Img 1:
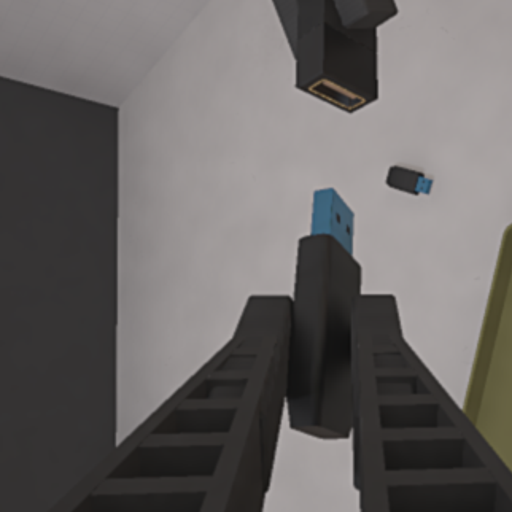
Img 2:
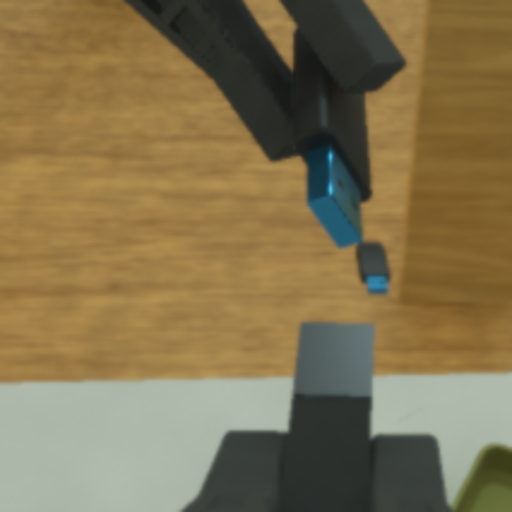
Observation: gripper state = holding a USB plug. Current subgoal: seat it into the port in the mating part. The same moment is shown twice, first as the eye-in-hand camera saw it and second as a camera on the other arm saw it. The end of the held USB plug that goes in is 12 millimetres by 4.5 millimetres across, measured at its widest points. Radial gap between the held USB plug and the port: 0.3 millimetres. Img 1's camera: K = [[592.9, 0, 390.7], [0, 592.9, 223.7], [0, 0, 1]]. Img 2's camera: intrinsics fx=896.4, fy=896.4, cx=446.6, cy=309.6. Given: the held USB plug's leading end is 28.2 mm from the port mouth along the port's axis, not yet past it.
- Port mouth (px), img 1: [337, 94]
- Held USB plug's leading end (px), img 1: [334, 202]
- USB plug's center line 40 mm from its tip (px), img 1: [323, 391]
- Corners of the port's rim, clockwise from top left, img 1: [309, 88], [324, 79], [364, 100], [349, 108]
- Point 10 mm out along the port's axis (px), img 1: [337, 132]
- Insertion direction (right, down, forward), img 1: [-0.02, -0.94, 0.33]
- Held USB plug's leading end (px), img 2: [335, 223]
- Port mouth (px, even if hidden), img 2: [338, 364]
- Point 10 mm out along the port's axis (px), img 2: [341, 314]
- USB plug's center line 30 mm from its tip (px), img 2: [331, 103]
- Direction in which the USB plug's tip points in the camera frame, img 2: [0.10, 0.79, -0.61]
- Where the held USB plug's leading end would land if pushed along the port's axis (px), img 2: [324, 352]
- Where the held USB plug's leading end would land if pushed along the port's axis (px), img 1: [335, 87]
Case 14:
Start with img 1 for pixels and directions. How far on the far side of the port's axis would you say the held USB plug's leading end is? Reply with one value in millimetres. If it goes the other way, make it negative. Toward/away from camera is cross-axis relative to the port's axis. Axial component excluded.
-3
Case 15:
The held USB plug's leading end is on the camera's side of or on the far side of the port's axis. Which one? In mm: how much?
Camera's side, 3 mm
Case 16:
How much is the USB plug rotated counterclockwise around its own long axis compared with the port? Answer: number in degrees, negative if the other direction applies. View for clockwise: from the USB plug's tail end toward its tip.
-25
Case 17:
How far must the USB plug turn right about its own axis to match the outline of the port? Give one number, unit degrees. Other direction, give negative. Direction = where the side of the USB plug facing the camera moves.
-25
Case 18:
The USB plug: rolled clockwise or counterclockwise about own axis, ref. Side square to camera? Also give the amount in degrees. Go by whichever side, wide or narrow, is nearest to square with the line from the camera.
Counterclockwise, 25°
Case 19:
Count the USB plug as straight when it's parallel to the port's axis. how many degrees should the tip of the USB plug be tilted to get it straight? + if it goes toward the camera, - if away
+8°
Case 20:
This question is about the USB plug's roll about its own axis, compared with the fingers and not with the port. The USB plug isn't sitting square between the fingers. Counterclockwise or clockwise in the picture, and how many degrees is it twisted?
Counterclockwise, 22°
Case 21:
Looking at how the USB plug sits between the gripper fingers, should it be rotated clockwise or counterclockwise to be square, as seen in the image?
Clockwise
